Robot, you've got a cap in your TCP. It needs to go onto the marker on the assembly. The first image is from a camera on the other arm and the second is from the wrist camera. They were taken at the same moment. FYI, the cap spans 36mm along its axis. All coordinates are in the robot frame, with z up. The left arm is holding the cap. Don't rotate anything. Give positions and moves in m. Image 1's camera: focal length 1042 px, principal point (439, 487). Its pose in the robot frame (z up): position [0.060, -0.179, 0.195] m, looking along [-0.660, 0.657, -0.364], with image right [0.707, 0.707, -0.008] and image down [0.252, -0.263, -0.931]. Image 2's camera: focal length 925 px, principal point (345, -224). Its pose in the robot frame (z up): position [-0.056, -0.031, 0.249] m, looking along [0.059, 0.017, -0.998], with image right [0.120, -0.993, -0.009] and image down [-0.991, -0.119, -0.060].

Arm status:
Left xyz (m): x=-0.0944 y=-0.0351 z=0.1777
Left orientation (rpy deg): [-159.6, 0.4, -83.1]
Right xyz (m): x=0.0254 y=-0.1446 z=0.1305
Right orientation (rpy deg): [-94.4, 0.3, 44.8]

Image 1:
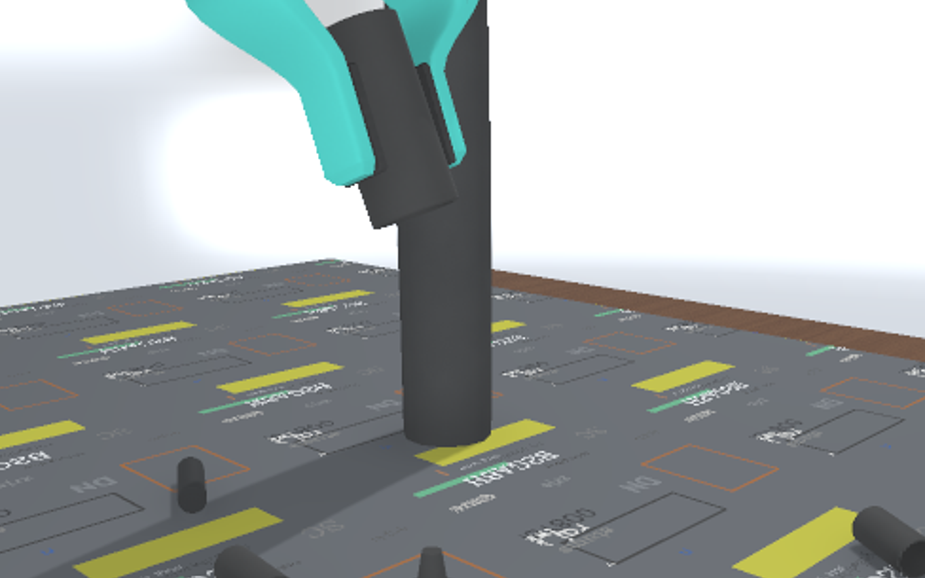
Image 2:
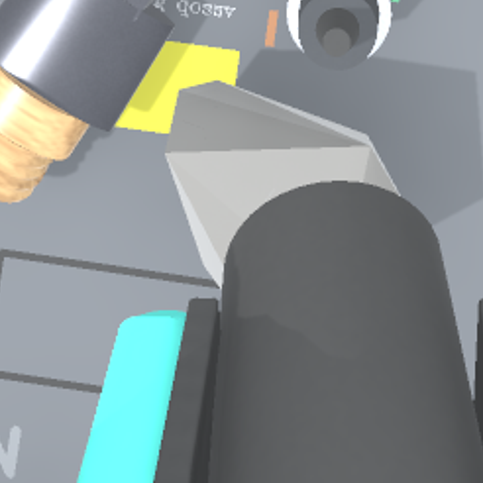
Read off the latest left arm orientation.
[-159.6, 0.4, -83.1]
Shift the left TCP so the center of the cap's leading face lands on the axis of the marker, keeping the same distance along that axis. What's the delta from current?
x=0.0020 y=0.0014 z=0.0000
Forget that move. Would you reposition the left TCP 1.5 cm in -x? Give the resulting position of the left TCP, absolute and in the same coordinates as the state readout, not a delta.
x=-0.1094 y=-0.0351 z=0.1777
